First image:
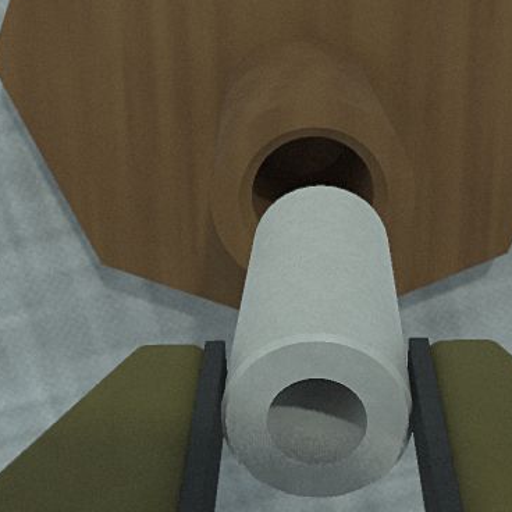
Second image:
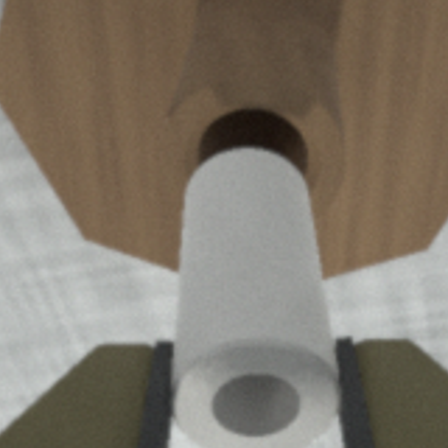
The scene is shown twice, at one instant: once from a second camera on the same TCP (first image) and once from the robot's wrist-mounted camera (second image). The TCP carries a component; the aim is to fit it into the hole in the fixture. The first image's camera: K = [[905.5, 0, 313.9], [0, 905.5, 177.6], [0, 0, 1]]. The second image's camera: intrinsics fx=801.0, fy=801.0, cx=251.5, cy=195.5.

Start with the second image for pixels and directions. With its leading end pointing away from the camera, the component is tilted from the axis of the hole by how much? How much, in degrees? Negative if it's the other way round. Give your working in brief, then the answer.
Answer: Leading end at (246, 202)
20 mm back along its center line: (253, 343)
If it were straight, that would be at (232, 344)
The difference has a component of 2.3 px toward the camera
At about 9.69 px/mm, that's 2.3 / 9.69 = 0.2 mm
Its back end leans asin(0.2 / 20) = 1° that way, so its leading end points away from the camera
Answer: 1
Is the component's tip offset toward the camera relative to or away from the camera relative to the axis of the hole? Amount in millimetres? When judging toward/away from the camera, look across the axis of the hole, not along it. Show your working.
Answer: The second image: leading end at (246, 202), hole at (251, 164)
The first image: leading end at (320, 249), hole at (313, 199)
Let g be the gap along the axis, d the offset away from the second image's camera, and s the offset to the right in the second image
s ≈ -0.1 mm
In the second image it looks 3.8 mm out along the axis: 0.5 g + 0.86 d = 3.8
In the first image it looks 4.5 mm out along the axis: 0.35 g - 0.91 d - 0.23 s = 4.5
Solving: g = 9.7 mm, d = -1.2 mm
Answer: 1.2 mm toward
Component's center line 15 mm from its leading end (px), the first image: (319, 331)
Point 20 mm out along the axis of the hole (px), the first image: (329, 288)
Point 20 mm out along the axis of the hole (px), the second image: (241, 278)
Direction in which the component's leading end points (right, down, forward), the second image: [-0.03, -0.53, 0.85]
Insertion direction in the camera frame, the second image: [0.05, -0.54, 0.84]
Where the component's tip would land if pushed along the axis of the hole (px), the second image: (251, 154)
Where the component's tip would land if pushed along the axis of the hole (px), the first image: (314, 210)
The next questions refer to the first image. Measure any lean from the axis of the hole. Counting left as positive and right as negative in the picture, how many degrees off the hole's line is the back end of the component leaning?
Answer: 4°
